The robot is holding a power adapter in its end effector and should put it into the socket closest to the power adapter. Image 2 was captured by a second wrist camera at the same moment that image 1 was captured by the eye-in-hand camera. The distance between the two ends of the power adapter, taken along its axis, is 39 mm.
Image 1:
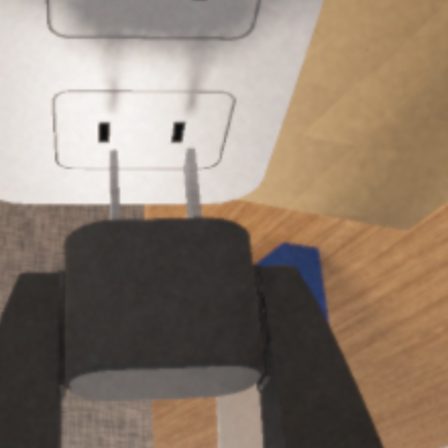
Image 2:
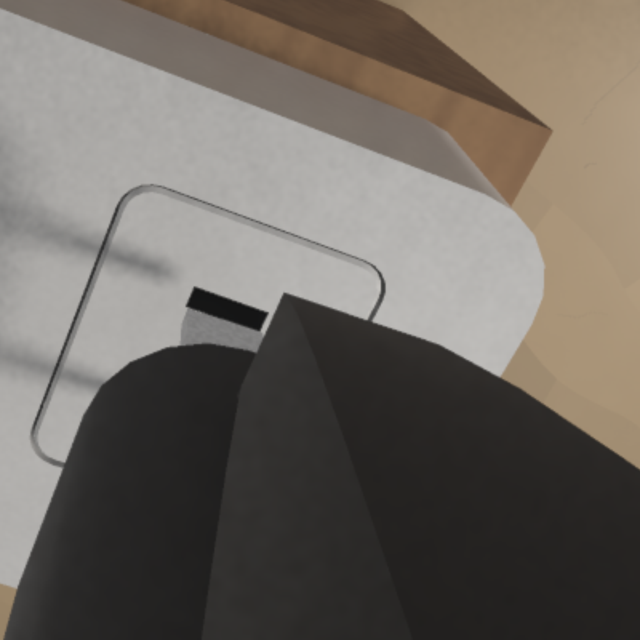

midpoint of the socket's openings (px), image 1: (141, 132)
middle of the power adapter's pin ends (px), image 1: (151, 157)
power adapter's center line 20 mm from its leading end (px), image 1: (158, 267)
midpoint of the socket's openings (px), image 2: (200, 367)
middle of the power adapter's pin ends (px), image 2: (194, 389)
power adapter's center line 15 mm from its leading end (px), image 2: (190, 526)
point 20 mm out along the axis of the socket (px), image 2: (192, 541)
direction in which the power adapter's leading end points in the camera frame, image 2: [0.00, -0.33, 0.95]
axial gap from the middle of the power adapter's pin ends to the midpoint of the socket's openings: 6 mm
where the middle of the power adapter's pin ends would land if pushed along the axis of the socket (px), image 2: (196, 351)
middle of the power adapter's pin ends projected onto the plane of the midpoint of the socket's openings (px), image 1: (150, 129)

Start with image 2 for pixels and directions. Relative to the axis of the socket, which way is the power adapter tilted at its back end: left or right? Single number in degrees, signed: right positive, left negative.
0.7

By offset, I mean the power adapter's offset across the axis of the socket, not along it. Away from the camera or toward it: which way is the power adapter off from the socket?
toward

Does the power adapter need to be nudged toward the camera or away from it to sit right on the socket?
Away from it

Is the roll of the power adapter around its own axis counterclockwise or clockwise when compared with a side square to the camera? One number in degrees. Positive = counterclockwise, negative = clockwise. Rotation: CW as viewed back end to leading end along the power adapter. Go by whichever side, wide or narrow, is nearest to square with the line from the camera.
-18.4

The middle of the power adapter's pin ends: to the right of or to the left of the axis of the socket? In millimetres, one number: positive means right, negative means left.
0

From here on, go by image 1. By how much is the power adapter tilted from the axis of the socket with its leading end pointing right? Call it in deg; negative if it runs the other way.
-0.7

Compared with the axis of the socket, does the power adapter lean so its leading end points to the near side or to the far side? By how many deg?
near side, 0.6 deg
